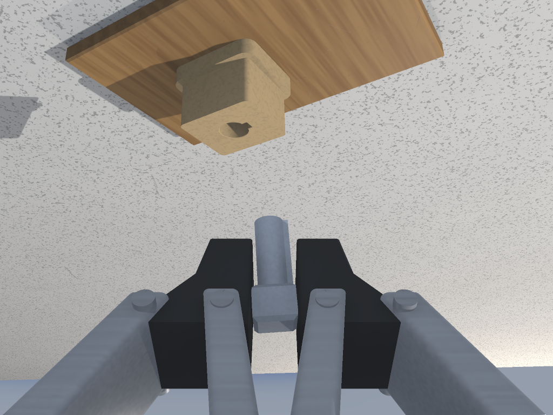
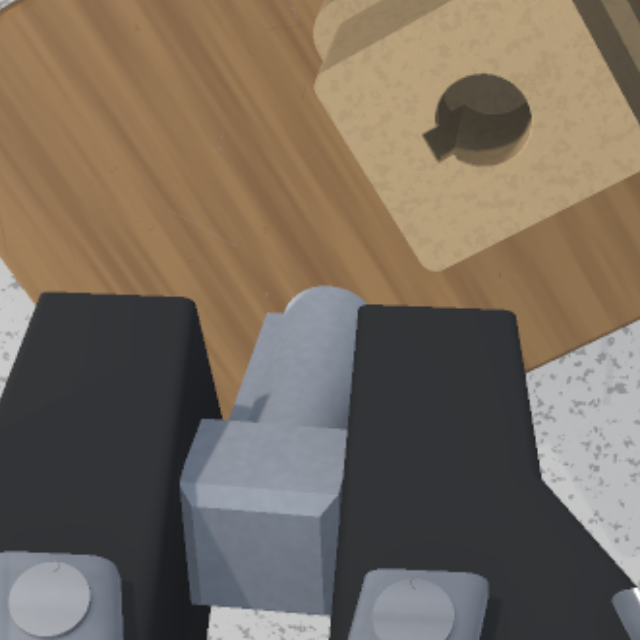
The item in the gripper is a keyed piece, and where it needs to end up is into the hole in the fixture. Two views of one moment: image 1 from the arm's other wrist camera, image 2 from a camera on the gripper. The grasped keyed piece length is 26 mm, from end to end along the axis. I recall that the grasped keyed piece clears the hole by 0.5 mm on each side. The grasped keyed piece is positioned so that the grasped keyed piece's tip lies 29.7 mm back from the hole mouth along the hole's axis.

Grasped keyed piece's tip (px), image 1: (268, 222)
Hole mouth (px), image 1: (233, 130)
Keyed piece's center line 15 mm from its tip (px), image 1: (272, 279)
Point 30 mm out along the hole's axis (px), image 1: (233, 231)
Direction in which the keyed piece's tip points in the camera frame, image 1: [-0.07, -0.86, 0.50]
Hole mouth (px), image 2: (483, 121)
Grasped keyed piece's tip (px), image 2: (331, 327)
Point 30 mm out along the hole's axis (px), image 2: (456, 271)
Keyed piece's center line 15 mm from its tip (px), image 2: (292, 451)
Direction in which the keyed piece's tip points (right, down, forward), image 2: [0.13, -0.62, 0.77]
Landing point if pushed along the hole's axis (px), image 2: (377, 173)
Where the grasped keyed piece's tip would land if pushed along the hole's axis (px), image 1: (266, 119)
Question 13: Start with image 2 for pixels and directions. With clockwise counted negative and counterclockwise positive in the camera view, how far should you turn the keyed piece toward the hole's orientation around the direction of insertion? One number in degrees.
+31°
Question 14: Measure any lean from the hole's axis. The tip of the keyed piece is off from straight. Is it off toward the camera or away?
toward
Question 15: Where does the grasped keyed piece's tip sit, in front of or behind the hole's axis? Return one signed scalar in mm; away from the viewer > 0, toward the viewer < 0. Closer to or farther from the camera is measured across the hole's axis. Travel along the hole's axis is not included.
7
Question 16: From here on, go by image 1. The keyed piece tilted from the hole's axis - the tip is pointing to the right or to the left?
Left
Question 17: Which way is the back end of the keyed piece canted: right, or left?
It's canted right.
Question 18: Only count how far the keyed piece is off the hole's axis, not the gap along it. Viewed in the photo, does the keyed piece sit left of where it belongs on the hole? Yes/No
No
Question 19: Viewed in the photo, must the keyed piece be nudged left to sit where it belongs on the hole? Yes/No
Yes
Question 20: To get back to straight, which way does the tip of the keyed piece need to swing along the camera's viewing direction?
Toward the camera
